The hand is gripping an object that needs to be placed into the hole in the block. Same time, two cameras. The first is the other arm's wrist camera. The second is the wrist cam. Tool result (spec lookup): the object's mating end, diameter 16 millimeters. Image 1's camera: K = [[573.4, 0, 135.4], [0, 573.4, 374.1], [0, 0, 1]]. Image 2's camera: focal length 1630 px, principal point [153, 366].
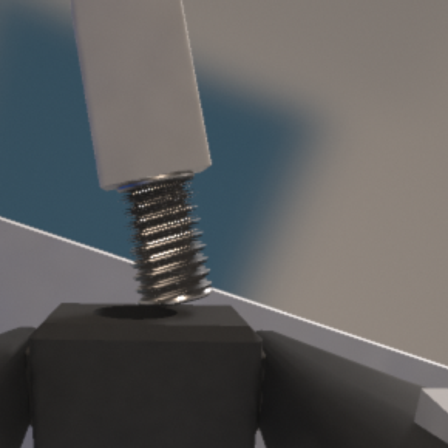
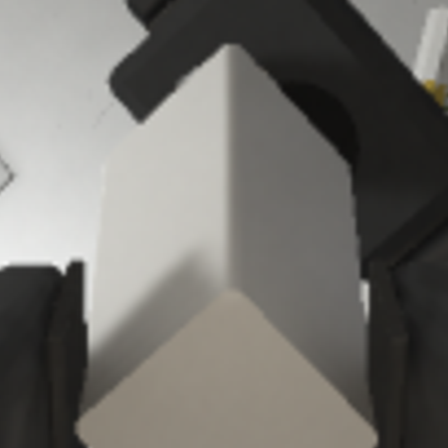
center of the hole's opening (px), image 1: [135, 311]
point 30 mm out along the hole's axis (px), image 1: [136, 152]
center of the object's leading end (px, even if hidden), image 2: [226, 119]
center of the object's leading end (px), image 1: [175, 299]
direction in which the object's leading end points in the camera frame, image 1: [0.19, 0.95, 0.27]
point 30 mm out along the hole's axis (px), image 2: [264, 176]
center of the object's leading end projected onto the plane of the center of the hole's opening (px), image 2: [229, 118]
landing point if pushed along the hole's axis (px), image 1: [175, 309]

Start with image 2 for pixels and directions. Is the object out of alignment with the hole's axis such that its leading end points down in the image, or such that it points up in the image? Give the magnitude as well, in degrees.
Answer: up, 8 degrees

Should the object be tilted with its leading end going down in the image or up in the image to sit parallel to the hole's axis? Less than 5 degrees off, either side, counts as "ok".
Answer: down
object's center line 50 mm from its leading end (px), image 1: [129, 30]
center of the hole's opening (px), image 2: [291, 149]

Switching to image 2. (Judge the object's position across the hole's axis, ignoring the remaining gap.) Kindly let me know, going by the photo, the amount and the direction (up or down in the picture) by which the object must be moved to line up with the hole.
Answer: Down, 4 mm

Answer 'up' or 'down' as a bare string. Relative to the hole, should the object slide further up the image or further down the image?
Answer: down
